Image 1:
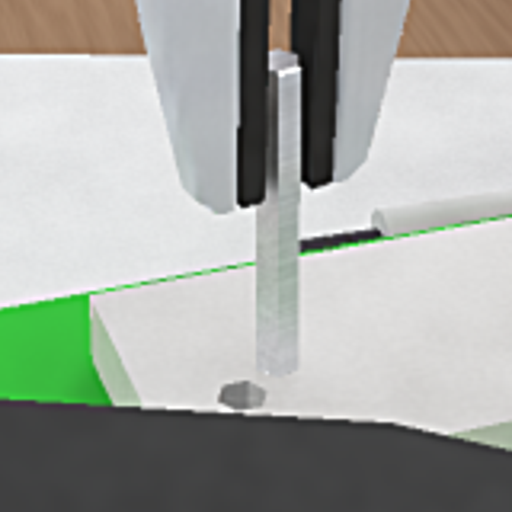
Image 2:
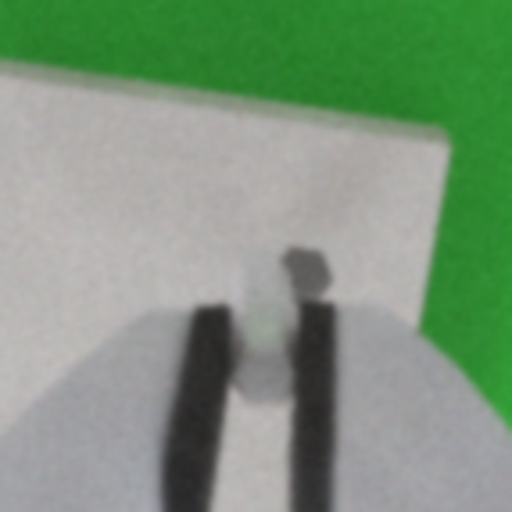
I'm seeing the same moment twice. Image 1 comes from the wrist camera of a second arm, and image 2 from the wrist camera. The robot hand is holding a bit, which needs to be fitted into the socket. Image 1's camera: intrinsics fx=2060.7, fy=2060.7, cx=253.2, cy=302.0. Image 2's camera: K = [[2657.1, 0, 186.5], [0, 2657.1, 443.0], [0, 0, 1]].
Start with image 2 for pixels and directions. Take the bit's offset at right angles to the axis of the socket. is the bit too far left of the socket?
yes
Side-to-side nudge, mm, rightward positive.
3.1 mm
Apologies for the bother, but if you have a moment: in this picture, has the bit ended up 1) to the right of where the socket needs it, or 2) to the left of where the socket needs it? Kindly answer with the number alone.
2
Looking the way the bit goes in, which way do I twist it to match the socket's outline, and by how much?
Clockwise, 11.0°
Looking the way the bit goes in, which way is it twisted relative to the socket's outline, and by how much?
Counterclockwise, 11.0°
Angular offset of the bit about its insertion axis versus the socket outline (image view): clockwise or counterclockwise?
counterclockwise
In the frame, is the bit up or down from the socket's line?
It's up from the line in the frame.
